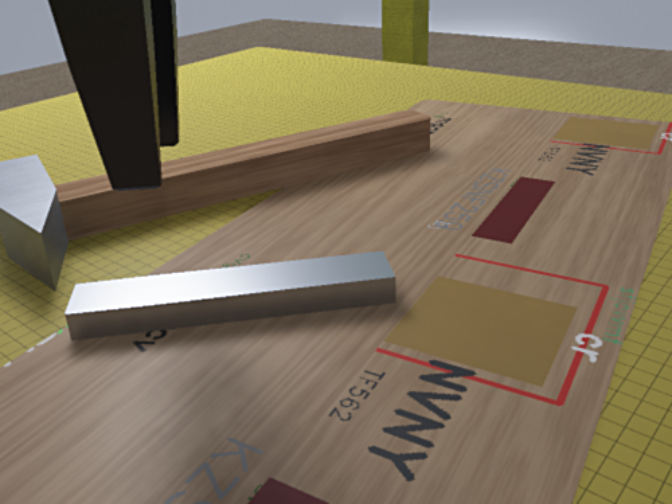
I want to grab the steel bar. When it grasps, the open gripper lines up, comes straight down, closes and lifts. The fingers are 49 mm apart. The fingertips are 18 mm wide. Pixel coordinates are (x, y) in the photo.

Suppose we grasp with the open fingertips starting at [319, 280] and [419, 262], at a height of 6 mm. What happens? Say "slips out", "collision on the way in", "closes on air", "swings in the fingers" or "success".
collision on the way in
